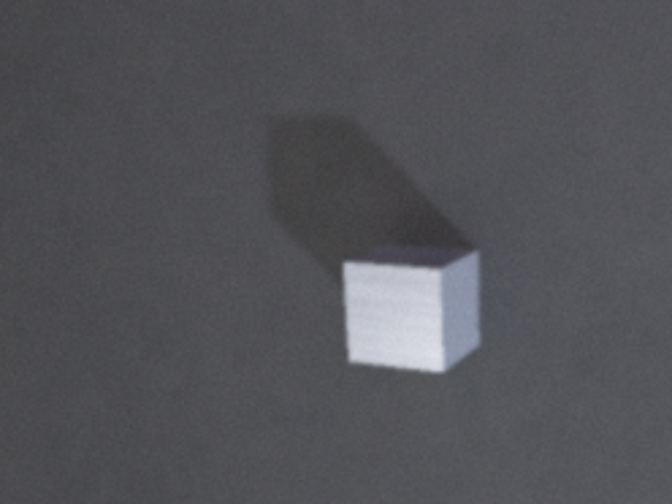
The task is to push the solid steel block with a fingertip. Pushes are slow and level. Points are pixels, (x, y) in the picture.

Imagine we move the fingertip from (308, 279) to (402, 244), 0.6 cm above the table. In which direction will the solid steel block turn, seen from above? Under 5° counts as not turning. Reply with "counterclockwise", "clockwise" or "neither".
clockwise
